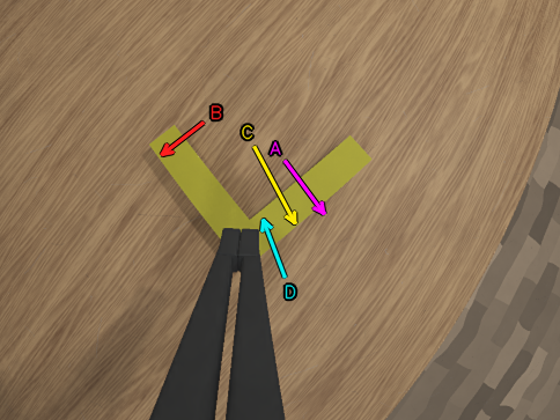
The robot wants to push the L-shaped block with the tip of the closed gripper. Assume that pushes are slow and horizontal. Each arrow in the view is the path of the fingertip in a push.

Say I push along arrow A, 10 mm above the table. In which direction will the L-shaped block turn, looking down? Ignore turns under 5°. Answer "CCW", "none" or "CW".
CW
